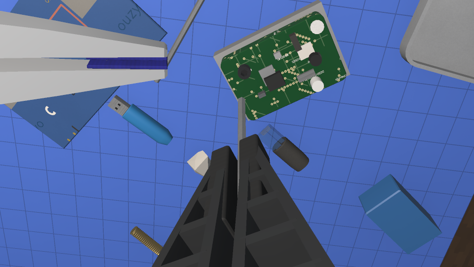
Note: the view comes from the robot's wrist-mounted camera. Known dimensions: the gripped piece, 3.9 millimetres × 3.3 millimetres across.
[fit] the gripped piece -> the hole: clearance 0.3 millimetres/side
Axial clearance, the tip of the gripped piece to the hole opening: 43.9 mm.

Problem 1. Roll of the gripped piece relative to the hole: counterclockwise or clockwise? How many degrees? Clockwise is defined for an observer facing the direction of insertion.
Hard to tell from this view: probably between 28° clockwise and 9° counterclockwise. A closer look or another angle would help.
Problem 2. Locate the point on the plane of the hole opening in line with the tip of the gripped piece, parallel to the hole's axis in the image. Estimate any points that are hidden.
x=242, y=73
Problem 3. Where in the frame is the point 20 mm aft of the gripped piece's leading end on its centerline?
x=241, y=121
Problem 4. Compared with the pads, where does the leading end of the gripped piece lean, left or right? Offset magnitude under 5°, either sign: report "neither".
neither
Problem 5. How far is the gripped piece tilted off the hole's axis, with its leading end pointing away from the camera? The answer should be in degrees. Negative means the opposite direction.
-8
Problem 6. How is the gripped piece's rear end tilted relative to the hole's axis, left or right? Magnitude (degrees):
2° right
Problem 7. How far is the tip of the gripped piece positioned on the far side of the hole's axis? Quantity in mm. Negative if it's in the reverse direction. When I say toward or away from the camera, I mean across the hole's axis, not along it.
0.4
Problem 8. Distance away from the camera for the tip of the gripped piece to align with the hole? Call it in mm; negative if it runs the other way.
-0.4
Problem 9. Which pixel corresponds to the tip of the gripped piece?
x=241, y=100
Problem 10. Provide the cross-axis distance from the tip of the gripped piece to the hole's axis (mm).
0.8
